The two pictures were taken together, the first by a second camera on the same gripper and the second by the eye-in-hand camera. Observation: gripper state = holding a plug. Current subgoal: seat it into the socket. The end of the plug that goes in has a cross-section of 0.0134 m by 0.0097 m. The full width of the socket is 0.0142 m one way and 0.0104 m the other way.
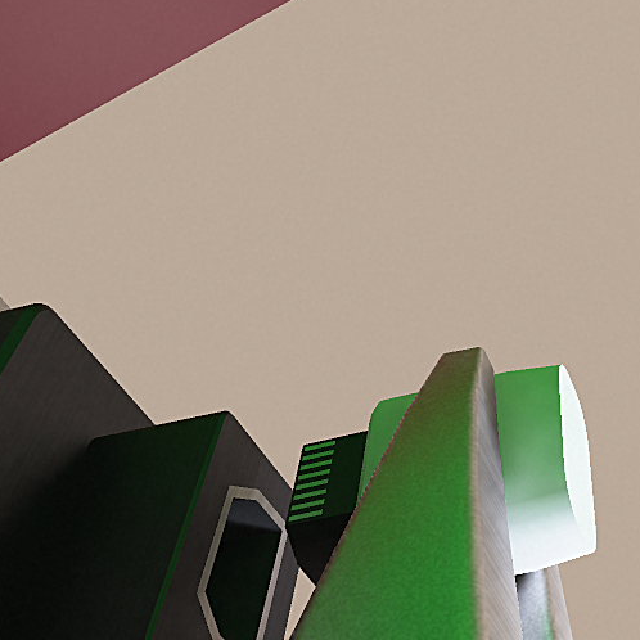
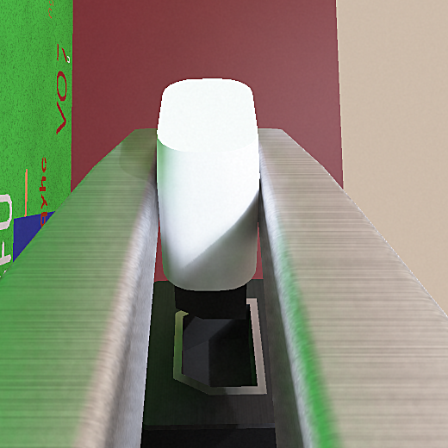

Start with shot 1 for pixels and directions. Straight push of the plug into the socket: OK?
Not yet. Move the plug 4.4 mm down in the image and 1.7 mm closer to the camera. Then guide it straight in.
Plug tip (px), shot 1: (313, 510)
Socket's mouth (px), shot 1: (243, 568)
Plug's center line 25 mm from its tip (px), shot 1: (540, 461)
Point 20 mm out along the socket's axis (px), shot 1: (426, 536)
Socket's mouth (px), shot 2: (217, 343)
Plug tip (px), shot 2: (210, 284)
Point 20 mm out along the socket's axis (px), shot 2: (218, 240)
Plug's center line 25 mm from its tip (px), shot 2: (207, 138)
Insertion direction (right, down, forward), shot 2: [0.01, 0.86, 0.51]
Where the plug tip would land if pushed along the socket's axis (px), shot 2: (210, 317)
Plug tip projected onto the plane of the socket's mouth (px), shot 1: (250, 522)
